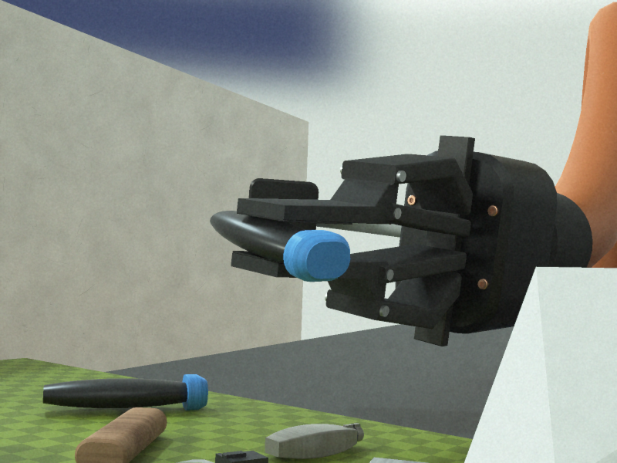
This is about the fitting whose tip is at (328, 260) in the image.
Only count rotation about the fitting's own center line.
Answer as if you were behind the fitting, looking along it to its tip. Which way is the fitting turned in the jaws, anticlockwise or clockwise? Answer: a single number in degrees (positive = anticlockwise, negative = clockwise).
-4
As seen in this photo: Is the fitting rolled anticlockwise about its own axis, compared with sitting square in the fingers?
Yes
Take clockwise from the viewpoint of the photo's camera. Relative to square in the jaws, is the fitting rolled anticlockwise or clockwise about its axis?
Anticlockwise
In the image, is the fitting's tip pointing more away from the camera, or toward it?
Toward
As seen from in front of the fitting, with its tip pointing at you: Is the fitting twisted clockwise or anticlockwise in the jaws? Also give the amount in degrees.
Anticlockwise, 4°
